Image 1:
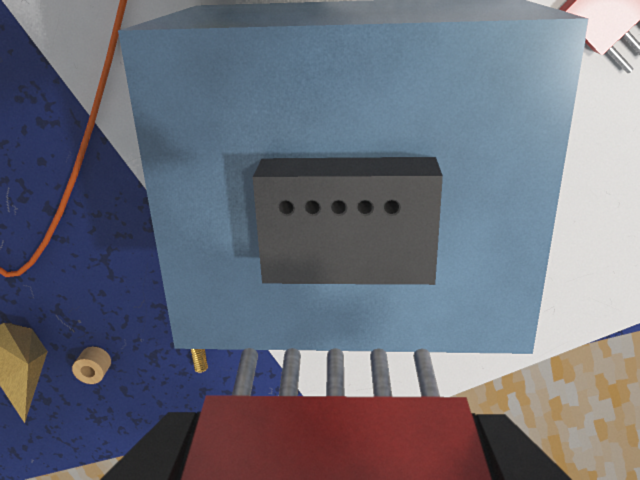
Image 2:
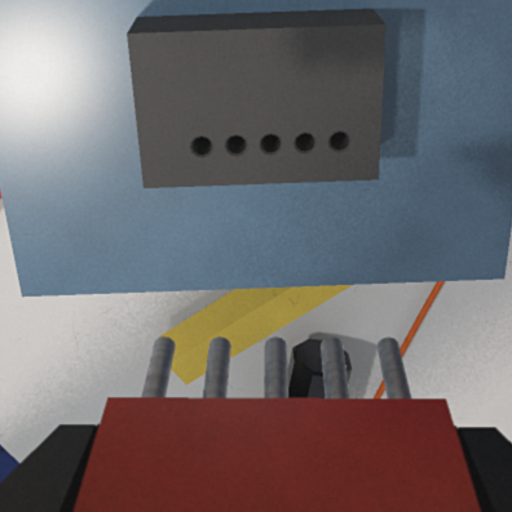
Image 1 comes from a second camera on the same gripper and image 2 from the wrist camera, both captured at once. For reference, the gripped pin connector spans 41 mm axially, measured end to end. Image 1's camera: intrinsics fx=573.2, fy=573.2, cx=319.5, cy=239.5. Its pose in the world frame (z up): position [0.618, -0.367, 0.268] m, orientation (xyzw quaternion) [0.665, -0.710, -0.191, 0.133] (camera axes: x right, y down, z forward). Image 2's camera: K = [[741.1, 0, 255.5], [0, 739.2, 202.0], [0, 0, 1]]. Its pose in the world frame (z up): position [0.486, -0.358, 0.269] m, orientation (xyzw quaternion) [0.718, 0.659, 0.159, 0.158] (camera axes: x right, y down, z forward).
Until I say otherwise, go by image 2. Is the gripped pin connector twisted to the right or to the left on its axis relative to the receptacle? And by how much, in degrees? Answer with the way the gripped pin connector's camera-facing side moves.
Right, 1°
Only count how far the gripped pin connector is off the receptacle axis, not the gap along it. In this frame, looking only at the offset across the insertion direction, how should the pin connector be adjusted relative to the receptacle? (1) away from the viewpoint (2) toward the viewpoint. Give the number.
2
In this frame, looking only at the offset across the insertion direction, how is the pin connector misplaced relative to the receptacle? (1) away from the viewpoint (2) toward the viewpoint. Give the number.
1
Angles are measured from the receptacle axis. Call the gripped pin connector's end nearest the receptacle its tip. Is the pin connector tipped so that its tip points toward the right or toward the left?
Its tip points toward the right.
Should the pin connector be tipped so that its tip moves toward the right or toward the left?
Its tip should move toward the left.
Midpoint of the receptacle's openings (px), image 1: (338, 207)
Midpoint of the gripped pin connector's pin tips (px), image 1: (335, 355)
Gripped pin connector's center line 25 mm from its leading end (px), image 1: (335, 461)
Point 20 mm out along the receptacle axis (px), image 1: (335, 237)
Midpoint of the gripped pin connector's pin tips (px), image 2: (275, 345)
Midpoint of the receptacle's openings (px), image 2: (271, 144)
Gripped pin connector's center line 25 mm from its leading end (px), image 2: (276, 481)
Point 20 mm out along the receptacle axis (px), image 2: (274, 179)
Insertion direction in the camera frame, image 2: [-0.02, -0.44, 0.90]
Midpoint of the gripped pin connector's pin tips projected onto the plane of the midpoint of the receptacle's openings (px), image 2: (261, 152)
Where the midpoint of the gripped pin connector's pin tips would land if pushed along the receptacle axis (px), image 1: (345, 201)
